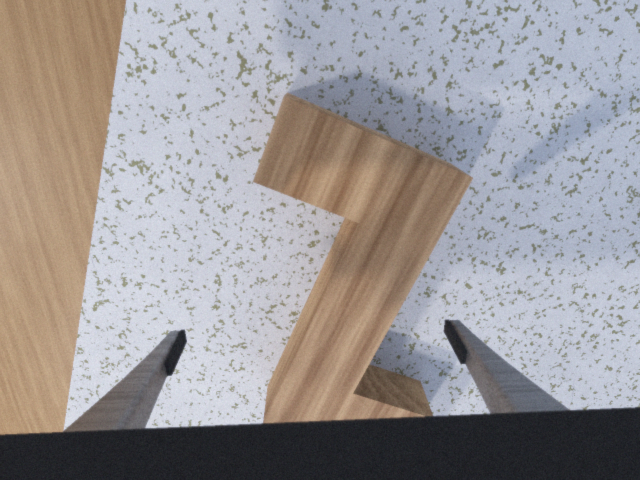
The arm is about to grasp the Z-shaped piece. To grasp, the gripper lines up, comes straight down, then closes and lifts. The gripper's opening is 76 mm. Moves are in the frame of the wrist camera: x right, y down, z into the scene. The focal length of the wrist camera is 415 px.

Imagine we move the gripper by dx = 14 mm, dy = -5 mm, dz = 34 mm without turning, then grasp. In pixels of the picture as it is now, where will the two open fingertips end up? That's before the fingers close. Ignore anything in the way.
[252, 301] and [453, 293]

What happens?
It's held firmly, and lifts cleanly.

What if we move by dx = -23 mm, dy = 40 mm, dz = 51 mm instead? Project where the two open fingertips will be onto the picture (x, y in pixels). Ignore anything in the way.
[170, 403] and [353, 395]
